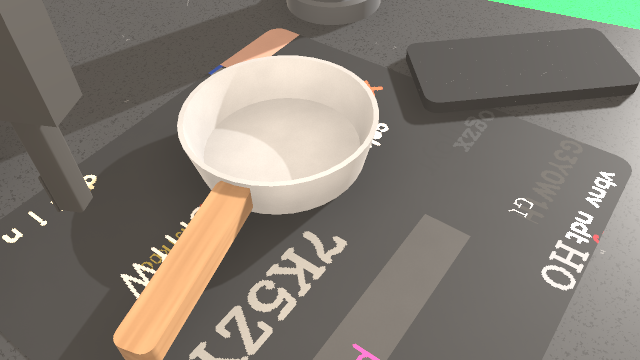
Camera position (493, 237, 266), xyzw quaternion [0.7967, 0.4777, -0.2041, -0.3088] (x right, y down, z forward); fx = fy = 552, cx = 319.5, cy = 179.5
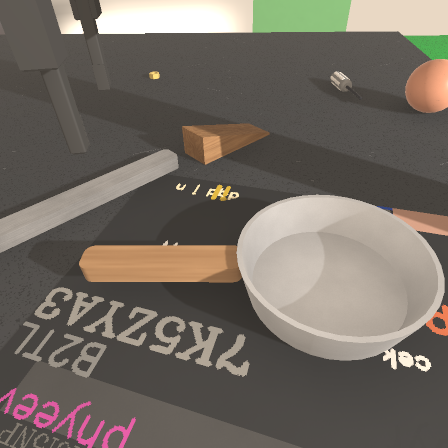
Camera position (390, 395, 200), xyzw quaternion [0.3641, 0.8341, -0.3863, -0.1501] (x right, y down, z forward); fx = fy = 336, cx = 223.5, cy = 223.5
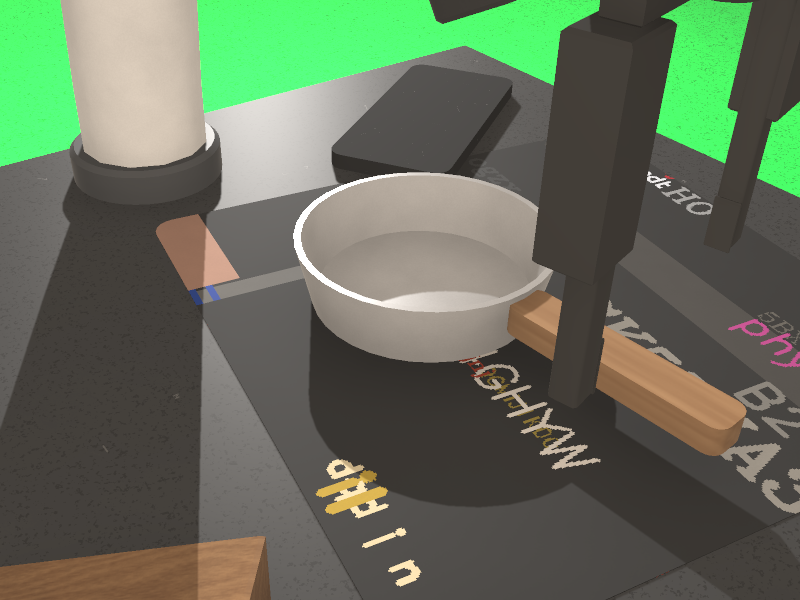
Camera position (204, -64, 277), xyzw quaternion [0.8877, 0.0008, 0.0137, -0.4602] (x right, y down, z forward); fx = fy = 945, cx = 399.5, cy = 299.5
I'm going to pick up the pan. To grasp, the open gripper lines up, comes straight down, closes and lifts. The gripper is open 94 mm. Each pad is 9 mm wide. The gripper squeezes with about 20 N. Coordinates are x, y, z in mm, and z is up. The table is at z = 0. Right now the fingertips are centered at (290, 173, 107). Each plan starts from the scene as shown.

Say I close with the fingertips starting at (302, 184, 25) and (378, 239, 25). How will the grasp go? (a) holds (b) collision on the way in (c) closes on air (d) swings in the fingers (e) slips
d

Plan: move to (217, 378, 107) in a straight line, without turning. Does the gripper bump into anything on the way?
No

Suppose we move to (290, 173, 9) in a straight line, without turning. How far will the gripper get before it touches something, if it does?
About 77 mm

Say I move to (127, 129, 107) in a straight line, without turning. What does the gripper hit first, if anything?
Nothing

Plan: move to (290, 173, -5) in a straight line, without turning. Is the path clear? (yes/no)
no

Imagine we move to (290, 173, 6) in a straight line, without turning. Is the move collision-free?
No
